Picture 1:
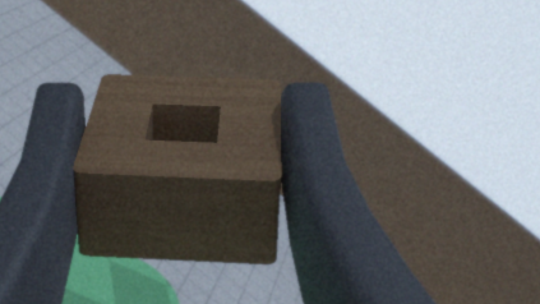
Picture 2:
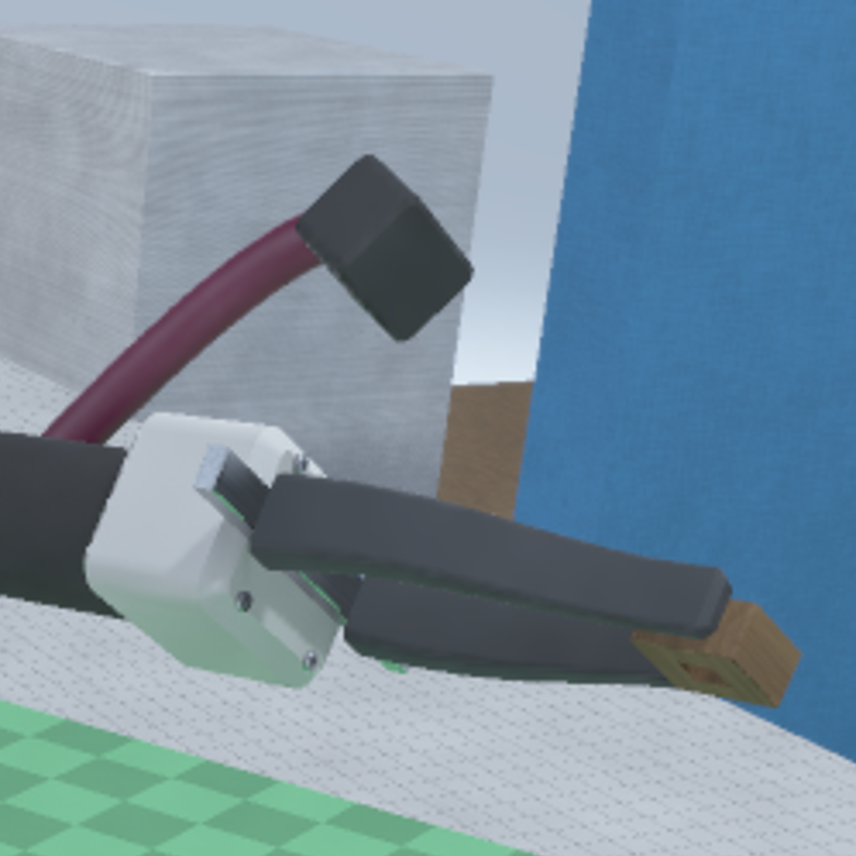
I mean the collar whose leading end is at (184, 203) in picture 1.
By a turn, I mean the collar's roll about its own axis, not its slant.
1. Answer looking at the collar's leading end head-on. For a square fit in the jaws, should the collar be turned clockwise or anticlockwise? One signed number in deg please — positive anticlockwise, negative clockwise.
-4.6
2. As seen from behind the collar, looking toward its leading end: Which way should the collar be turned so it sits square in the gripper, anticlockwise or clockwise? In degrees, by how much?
4.6° anticlockwise
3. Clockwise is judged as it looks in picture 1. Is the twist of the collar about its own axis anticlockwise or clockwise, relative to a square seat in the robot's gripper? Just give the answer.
Clockwise
